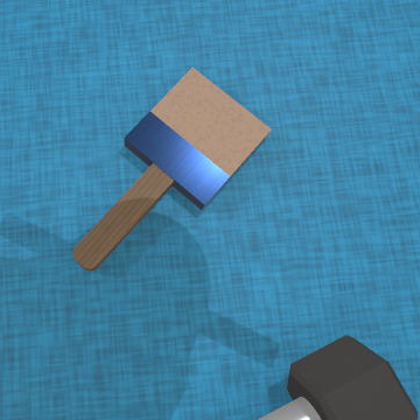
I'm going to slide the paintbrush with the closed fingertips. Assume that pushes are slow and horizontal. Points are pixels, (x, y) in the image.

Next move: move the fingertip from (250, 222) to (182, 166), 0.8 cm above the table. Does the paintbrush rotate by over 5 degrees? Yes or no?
No
